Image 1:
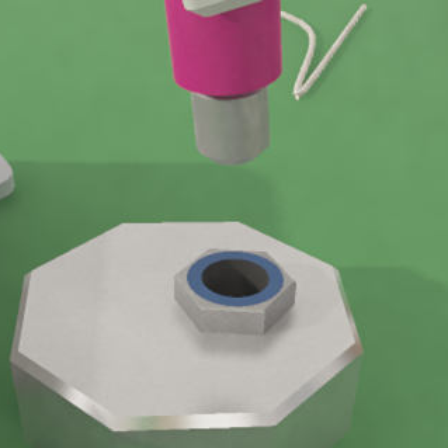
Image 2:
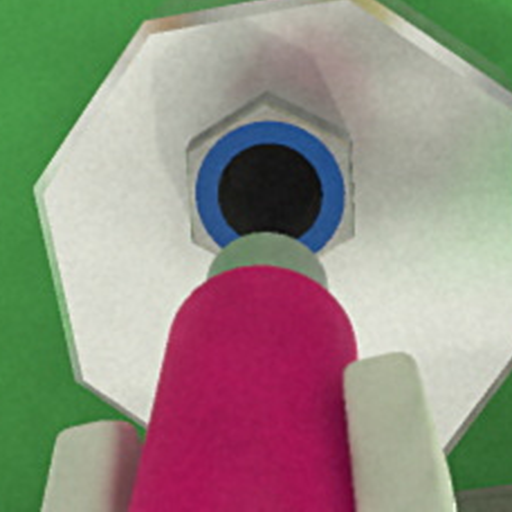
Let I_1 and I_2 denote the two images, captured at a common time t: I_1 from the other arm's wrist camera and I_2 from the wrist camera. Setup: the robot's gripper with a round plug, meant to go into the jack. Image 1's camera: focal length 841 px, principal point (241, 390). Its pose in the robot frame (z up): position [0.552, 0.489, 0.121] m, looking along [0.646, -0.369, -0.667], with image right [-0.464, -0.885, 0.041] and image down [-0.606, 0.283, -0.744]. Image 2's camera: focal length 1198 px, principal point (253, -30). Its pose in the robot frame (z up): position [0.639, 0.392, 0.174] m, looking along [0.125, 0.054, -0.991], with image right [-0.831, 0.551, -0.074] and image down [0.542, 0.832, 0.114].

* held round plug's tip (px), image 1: (234, 152)
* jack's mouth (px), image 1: (235, 277)
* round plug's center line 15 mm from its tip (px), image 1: (227, 65)
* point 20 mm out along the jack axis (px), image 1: (239, 184)
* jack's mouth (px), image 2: (270, 194)
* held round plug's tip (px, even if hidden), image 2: (267, 281)
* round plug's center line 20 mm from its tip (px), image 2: (259, 390)
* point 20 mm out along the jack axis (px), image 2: (258, 249)
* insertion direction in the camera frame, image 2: [0.07, -0.11, 0.99]
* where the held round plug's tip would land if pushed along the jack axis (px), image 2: (280, 202)
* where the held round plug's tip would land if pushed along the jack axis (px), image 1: (229, 281)
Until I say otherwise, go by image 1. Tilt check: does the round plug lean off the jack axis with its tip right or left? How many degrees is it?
6 degrees right
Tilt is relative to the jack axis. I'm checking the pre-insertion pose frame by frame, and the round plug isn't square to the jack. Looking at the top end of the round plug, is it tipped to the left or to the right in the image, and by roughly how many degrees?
To the left, about 6°
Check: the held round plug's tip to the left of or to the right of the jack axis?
left
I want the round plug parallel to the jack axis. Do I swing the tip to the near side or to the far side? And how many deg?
1 degree to the near side
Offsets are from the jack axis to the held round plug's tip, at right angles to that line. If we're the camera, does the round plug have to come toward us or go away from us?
away from us
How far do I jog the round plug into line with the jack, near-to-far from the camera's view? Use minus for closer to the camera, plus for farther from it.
+1.3 mm
